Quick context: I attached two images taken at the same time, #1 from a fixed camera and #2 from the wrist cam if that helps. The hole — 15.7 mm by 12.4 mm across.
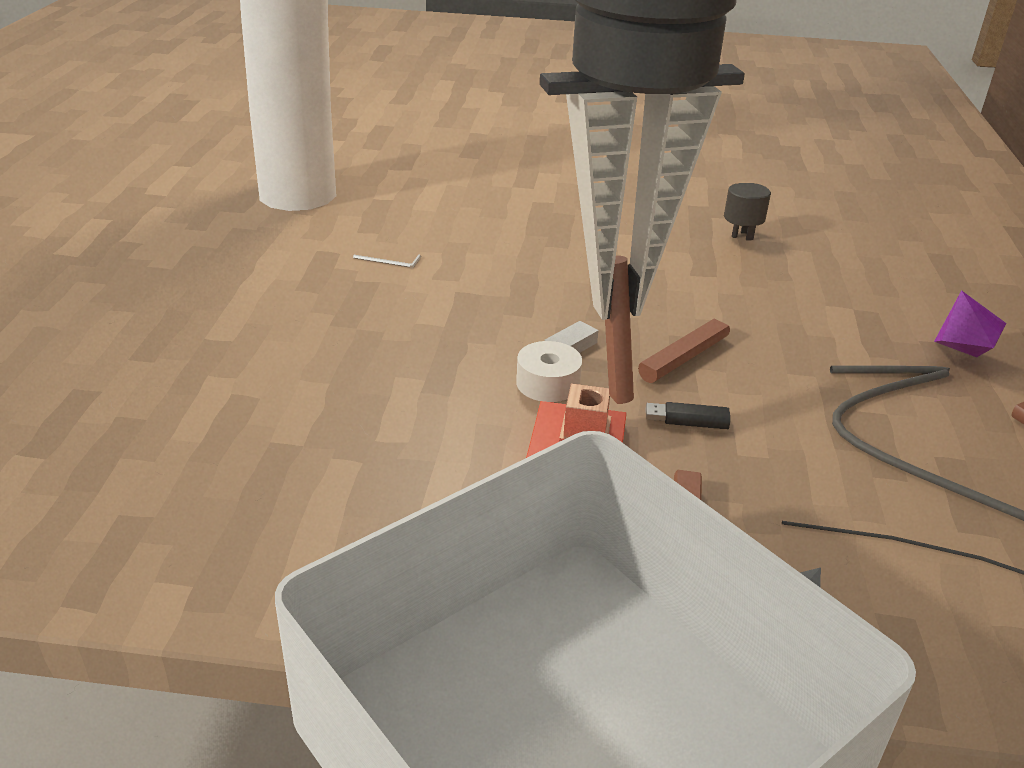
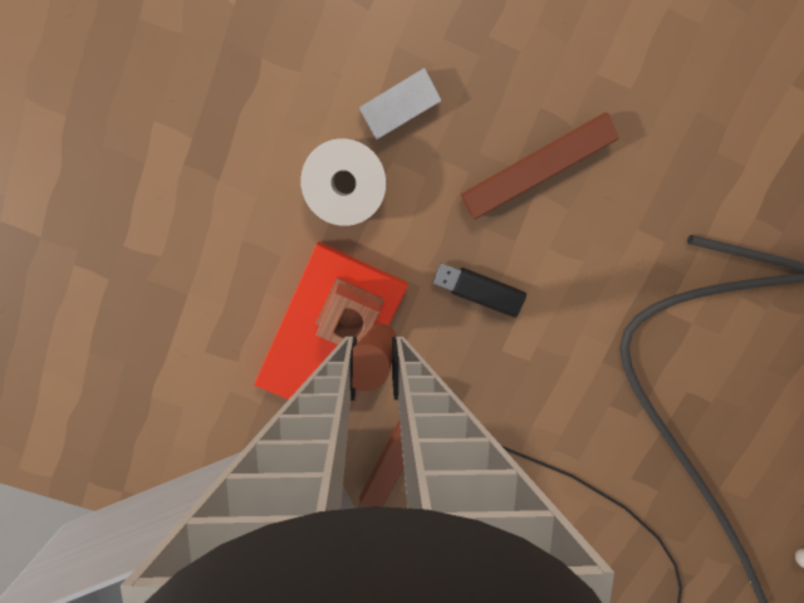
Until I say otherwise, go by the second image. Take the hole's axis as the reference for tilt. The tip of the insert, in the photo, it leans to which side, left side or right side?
right
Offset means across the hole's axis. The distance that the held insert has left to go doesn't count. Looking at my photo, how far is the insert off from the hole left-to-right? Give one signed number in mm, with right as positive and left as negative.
+17 mm
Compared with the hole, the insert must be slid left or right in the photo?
Left
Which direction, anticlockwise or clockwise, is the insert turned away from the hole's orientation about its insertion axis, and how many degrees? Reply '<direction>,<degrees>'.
anticlockwise,25
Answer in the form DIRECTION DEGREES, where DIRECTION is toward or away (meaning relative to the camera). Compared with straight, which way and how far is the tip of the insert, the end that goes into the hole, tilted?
away 13
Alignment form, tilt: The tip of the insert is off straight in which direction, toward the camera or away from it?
The tip is off straight by 13° away from the camera.
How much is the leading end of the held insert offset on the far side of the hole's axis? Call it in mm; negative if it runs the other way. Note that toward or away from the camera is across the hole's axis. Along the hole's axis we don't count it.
+6
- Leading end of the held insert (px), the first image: (620,398)
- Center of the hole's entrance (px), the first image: (588,397)
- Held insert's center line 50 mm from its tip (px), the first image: (615,315)
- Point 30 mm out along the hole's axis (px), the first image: (593,353)
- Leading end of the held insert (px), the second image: (381,339)
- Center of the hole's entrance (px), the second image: (347,324)
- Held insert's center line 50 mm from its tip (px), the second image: (373,353)
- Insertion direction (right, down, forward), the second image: [-0.05, -0.26, 0.96]
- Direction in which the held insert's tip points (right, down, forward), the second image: [0.02, -0.04, 1.00]
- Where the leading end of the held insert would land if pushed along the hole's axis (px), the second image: (381,337)
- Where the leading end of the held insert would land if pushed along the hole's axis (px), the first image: (620,400)
